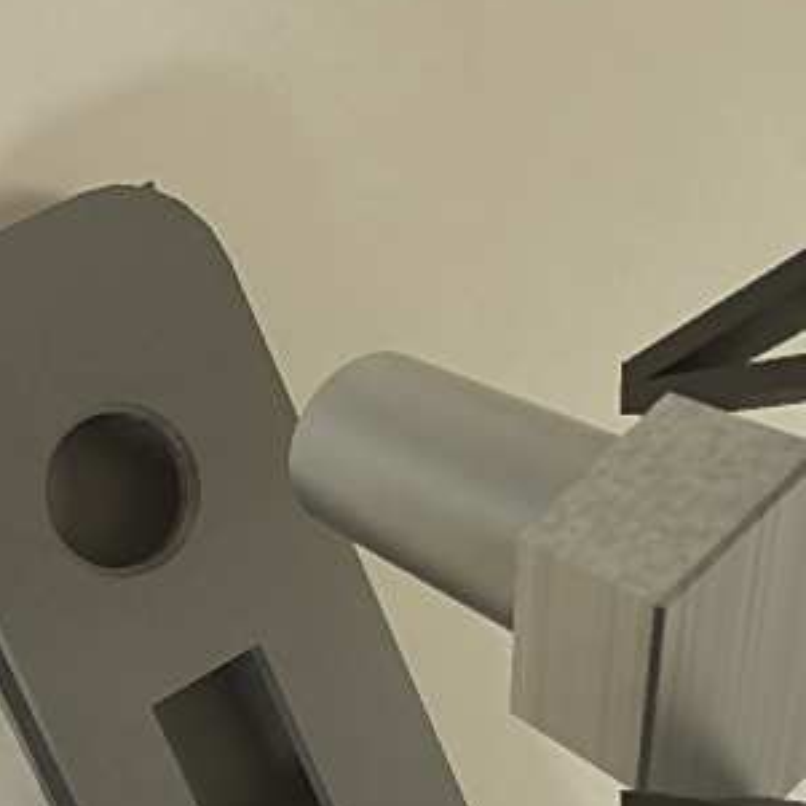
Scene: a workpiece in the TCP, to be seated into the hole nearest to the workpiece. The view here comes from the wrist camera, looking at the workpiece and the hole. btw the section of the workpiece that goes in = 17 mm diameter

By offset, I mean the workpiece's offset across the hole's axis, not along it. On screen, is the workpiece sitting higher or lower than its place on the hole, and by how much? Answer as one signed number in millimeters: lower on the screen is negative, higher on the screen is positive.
+1.8 mm
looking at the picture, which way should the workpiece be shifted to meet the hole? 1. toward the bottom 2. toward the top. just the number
1
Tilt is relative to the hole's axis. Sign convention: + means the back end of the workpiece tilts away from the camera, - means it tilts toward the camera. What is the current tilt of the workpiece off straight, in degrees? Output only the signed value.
+3
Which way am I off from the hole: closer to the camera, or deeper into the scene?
Deeper into the scene.
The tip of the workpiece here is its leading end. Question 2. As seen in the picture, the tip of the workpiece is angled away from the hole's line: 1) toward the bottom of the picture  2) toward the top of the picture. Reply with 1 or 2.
2
